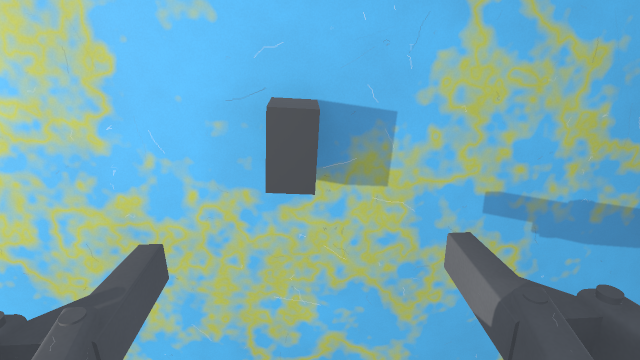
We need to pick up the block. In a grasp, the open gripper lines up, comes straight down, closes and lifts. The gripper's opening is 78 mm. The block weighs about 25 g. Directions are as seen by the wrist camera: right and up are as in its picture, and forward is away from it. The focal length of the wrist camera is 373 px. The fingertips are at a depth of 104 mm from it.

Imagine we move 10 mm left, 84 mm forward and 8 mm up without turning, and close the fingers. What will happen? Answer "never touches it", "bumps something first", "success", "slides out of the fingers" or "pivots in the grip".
never touches it

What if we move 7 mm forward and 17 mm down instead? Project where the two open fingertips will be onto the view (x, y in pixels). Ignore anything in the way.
[175, 315] and [437, 303]

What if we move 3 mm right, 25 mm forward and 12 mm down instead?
[205, 280] and [430, 270]

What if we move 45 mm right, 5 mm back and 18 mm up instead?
[330, 199] and [618, 189]

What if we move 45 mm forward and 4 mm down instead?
[213, 246] and [408, 239]
